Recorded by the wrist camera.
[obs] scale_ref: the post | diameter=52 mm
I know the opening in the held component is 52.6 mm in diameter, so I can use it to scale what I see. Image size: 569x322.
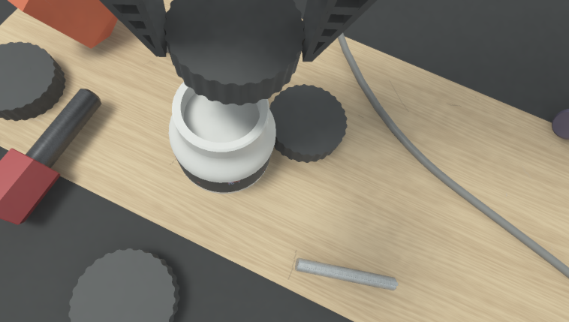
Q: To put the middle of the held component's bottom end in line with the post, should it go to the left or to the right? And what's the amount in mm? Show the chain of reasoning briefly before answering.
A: Bottom at (235, 50), post at (221, 106)
Gap along the axis ≈ 28.6 mm
Pushed straight on, it lands at (235, 89)
Its miss has a component of 14.8 px to the right
Scale that way ≈ 1.86 px/mm
Offset = 14.8 / 1.86 = 8.0 mm
So: Left, 8.0 mm

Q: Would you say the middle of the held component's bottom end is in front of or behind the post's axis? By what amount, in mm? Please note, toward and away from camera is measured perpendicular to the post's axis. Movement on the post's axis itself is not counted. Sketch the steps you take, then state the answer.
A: Bottom at (235, 50), post at (221, 106)
Gap along the axis ≈ 28.6 mm
Pushed straight on, it lands at (235, 89)
Its miss has a component of 17.1 px away from the viewer
Scale that way ≈ 1.6 px/mm
Offset = 17.1 / 1.6 = 10.7 mm
So: Behind, 10.7 mm
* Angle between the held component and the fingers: 1 degree
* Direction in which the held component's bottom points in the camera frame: [-0.07, 0.31, 0.95]
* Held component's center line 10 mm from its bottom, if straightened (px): (235, 32)
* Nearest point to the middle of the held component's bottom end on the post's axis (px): (218, 69)
